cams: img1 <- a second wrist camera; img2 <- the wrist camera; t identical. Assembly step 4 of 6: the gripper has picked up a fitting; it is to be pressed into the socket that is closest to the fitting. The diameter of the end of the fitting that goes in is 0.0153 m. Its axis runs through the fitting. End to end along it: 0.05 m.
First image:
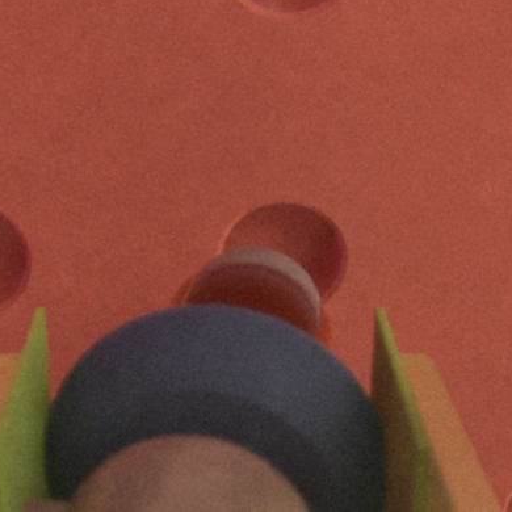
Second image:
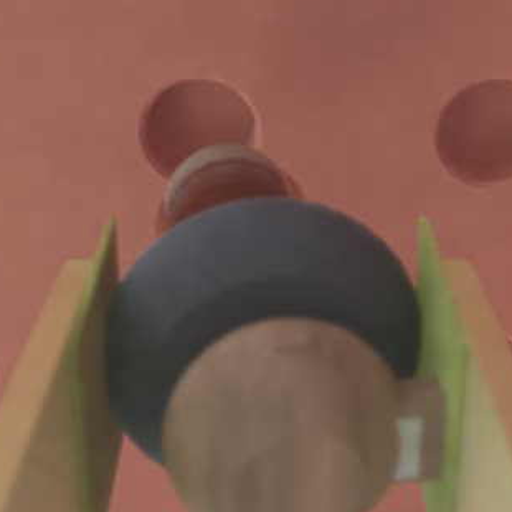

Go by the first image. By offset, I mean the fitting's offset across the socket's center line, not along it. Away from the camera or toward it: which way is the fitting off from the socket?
toward

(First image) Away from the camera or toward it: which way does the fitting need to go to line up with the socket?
away

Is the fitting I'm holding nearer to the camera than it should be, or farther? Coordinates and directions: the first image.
It's nearer than it should be.

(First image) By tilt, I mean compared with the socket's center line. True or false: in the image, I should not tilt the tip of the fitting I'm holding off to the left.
False

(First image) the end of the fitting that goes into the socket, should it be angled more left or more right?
left

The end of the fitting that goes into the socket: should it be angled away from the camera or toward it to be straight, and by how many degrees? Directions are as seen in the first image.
Toward the camera, 2°

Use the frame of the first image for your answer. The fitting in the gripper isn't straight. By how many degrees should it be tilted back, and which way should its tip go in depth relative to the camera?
2°, tip toward the camera

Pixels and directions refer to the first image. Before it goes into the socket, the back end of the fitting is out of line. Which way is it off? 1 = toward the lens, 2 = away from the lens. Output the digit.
1

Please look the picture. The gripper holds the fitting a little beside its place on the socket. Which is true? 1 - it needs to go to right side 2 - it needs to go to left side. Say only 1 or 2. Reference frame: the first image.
1

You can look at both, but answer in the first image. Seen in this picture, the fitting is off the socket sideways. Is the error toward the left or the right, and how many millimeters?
Toward the left, 3.9 mm
